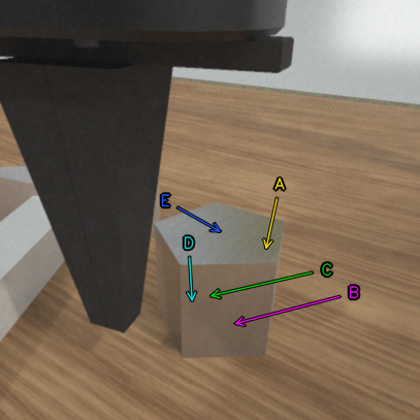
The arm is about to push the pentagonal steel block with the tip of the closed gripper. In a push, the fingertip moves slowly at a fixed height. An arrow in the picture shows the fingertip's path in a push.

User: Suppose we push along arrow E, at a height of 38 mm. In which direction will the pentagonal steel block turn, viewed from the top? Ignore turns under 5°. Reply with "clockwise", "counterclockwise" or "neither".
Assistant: clockwise

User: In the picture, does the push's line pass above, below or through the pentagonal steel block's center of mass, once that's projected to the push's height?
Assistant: Above it

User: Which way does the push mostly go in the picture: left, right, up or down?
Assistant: right

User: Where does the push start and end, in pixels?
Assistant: From (177, 207) to (219, 231)
